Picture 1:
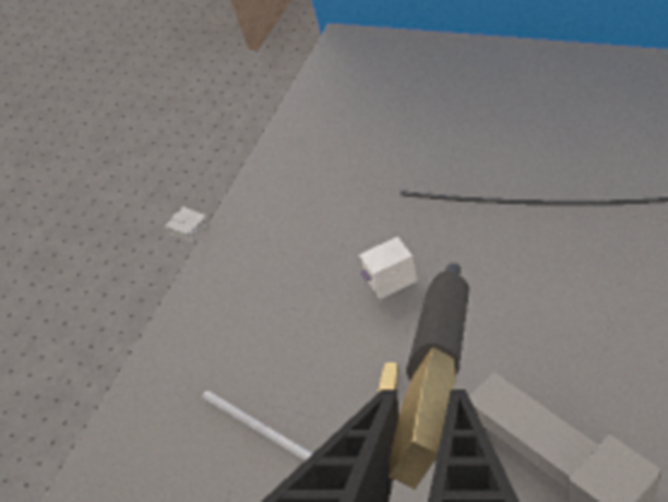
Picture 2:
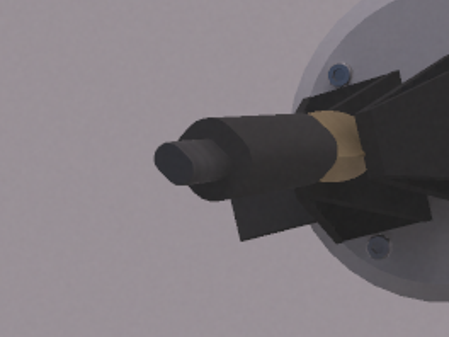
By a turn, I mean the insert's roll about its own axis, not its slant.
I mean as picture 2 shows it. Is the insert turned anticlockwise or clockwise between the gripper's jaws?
anticlockwise
